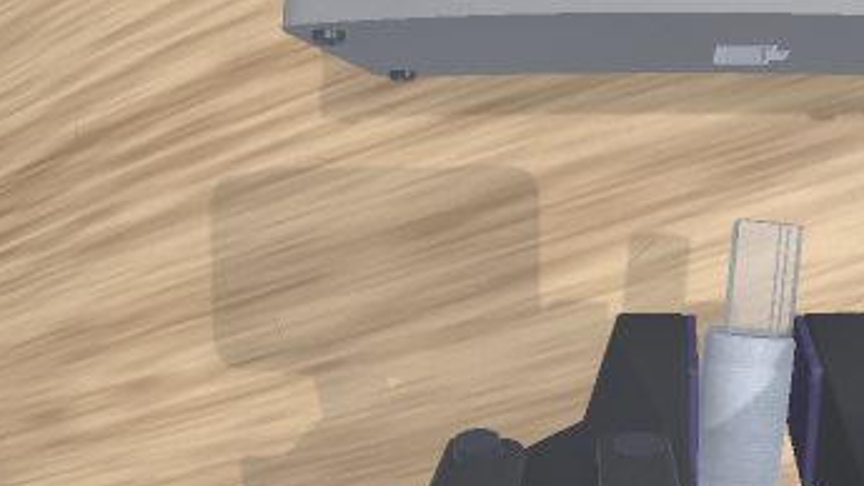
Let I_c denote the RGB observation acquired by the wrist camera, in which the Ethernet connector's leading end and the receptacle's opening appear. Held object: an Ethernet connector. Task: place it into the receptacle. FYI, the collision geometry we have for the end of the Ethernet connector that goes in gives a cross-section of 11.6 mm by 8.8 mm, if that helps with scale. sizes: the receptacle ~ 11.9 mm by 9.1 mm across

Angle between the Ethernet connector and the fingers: 72 degrees
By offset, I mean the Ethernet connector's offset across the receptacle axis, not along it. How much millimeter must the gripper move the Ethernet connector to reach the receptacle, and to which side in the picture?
2 mm to the left
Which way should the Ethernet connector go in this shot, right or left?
It should go left.
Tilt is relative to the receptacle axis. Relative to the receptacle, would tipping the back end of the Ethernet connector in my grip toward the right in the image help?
Yes
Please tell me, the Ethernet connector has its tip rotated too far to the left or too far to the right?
Too far to the right.
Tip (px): [760, 221]
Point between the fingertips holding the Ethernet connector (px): [742, 370]
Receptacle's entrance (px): [743, 55]
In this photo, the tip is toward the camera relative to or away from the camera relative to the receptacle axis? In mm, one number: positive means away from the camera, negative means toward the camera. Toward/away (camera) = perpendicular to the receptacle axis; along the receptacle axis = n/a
-4
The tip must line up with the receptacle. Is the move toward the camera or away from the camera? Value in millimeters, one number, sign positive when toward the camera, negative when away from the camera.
-4
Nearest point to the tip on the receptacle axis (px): [743, 221]
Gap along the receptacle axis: 24 mm
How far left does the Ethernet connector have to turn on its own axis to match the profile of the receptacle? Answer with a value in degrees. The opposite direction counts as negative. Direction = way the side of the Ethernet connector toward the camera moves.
0
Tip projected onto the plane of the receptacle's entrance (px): [759, 49]
